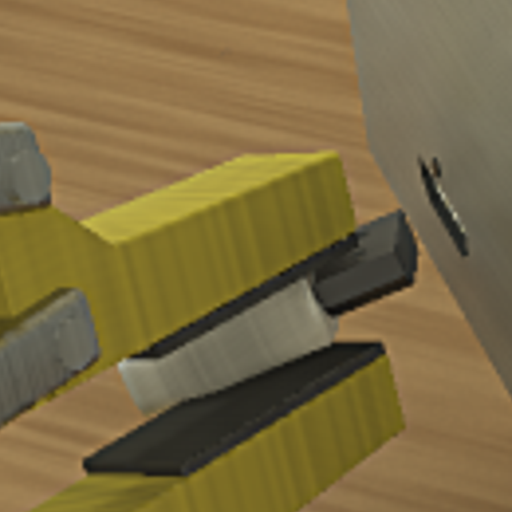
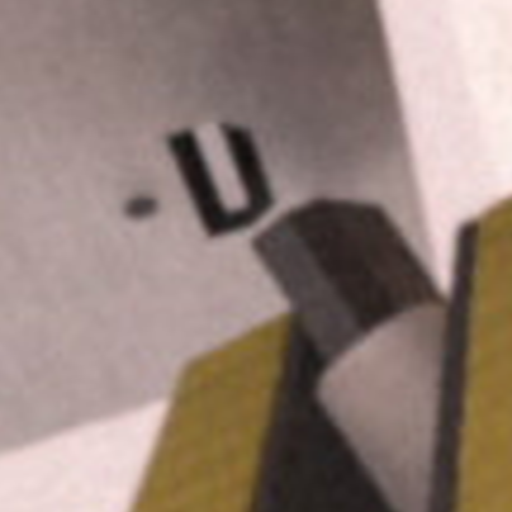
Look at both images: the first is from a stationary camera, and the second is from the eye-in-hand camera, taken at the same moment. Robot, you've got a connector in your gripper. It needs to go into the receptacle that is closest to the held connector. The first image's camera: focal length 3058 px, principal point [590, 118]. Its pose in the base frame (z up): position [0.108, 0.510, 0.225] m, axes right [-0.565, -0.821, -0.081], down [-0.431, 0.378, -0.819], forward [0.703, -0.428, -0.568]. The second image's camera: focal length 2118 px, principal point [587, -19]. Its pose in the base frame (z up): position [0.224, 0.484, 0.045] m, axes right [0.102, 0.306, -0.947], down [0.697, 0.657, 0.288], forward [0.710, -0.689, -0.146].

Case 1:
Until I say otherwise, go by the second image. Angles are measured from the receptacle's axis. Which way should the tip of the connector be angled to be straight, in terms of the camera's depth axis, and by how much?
Away from the camera, 11°

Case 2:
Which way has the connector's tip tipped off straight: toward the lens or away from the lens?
Toward the lens, by 11°.

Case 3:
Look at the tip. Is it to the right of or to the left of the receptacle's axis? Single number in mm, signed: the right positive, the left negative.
4.8

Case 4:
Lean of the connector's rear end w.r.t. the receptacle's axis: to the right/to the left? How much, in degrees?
right, 17°

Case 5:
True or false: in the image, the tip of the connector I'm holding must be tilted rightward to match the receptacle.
True

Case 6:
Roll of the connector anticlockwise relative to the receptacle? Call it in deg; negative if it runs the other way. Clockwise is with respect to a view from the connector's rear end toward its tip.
22

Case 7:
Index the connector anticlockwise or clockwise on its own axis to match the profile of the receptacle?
clockwise

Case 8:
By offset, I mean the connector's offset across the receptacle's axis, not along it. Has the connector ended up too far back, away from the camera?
Yes

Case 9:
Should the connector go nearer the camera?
Yes
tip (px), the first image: [408, 248]
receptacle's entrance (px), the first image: [444, 211]
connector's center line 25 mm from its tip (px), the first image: [176, 345]
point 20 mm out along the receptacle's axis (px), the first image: [245, 268]
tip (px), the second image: [321, 220]
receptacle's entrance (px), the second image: [225, 179]
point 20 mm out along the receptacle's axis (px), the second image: [311, 488]
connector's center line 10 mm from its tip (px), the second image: [415, 356]
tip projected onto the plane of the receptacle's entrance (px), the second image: [306, 170]
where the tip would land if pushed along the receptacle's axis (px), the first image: [442, 238]

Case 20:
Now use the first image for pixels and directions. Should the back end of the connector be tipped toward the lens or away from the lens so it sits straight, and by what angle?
Toward the lens, 20°
